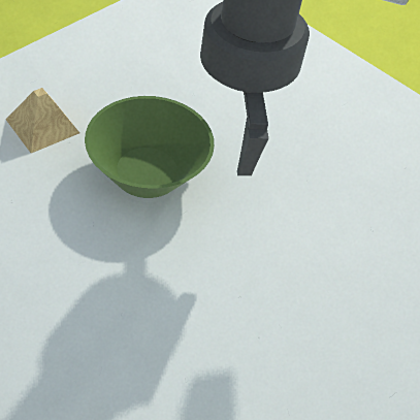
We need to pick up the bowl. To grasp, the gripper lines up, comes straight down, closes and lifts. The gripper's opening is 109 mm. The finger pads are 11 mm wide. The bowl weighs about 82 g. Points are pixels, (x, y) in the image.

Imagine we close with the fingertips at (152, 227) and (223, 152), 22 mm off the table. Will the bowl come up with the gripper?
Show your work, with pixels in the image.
Way in: clear.
The fingers overlap it by 20 mm from their tips.
They meet a corner or a slope.
That's too steep for friction to hold.
Answer: No
